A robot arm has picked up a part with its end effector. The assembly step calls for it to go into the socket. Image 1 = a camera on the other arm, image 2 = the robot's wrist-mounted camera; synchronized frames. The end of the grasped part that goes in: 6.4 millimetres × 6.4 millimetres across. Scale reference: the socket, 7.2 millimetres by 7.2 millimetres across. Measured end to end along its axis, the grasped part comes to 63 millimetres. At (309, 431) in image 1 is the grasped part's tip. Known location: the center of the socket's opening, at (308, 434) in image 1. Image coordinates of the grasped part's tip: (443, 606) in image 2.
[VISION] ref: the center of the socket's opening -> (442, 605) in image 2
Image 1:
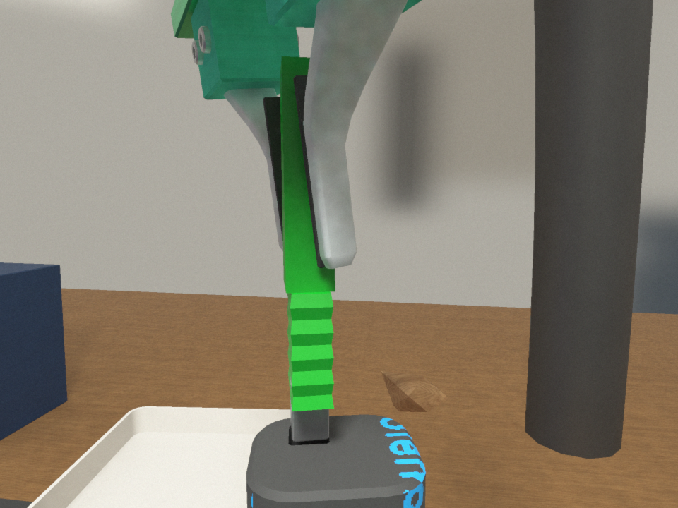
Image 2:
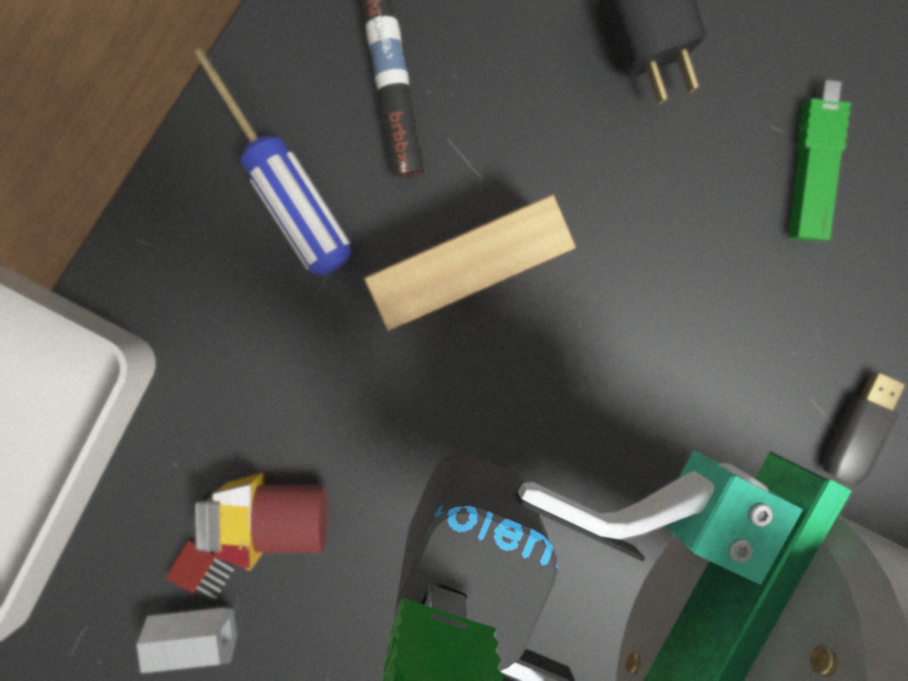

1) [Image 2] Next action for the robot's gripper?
Twist the part 3.7° clockwise, as seen from its back end. Then push it straight in.

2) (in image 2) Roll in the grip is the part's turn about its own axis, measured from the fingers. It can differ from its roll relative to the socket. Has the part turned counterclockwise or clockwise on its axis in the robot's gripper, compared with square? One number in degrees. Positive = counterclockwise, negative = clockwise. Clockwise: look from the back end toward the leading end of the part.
-17.8
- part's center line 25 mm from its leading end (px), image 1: (307, 294)
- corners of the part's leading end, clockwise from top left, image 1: (290, 424), (325, 422), (329, 439), (292, 442)
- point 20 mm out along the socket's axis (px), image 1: (307, 325)
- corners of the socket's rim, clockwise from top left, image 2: (430, 579), (468, 594), (453, 630), (415, 616)
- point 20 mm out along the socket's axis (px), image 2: (440, 677)
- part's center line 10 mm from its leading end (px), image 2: (442, 639)
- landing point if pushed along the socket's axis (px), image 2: (443, 605)
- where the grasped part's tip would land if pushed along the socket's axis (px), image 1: (309, 434)

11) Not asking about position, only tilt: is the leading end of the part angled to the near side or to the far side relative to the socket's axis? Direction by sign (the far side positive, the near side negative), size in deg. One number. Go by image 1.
0.0
